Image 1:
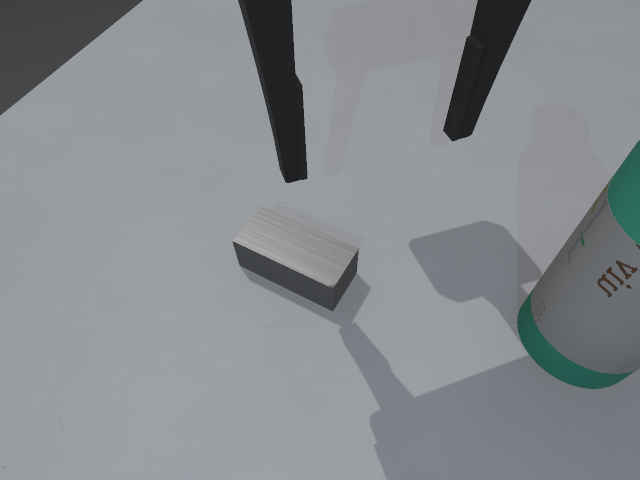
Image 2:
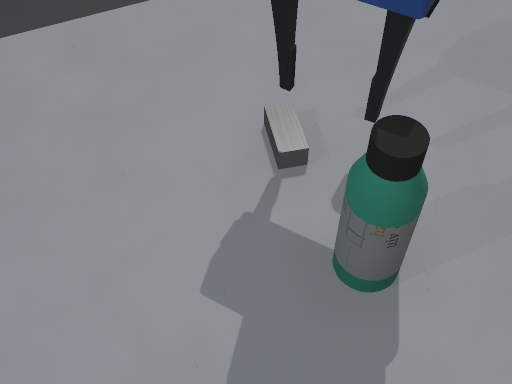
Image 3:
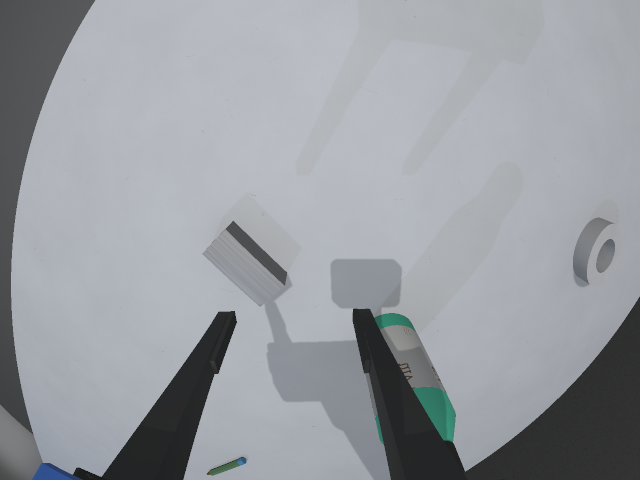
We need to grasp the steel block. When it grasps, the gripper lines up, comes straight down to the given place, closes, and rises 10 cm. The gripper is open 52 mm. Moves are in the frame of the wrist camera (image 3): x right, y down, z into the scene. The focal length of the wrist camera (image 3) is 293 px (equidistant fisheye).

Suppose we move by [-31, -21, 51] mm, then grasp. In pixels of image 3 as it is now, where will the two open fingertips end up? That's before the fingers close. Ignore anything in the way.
[210, 261] and [291, 259]

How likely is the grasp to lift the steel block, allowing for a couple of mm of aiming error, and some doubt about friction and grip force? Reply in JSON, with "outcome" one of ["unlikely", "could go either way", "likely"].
{"outcome": "likely"}

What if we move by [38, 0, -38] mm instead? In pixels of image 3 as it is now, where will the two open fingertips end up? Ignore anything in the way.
[322, 349] and [472, 335]

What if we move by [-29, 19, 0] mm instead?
[182, 350] and [286, 354]

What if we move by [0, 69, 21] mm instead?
[255, 417] and [344, 417]

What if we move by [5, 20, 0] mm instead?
[248, 356] and [362, 354]

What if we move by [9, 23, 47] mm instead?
[274, 333] and [358, 331]

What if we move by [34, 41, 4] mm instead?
[311, 395] and [415, 386]

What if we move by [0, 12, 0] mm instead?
[237, 341] and [351, 340]

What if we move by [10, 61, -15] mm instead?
[260, 447] and [373, 444]
